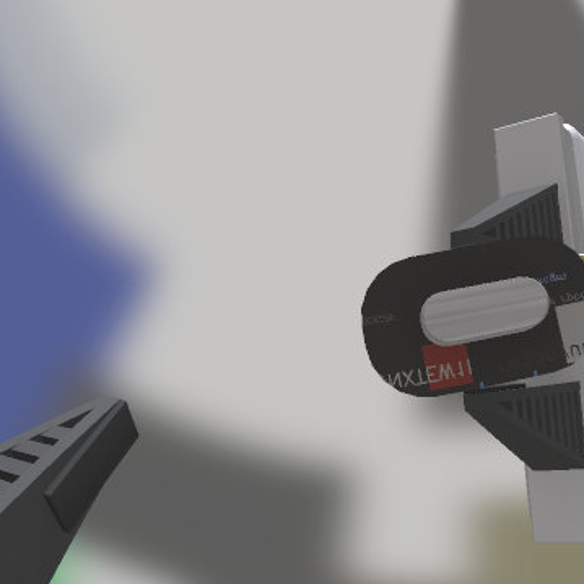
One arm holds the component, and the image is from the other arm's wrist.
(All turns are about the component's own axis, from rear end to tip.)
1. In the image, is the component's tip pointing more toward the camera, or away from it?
toward
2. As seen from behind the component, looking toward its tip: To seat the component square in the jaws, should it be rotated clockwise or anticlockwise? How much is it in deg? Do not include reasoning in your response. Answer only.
anticlockwise, 7°
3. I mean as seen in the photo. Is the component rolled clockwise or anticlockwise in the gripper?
anticlockwise
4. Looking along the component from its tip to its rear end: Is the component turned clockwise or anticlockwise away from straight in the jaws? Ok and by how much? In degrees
anticlockwise, 7°
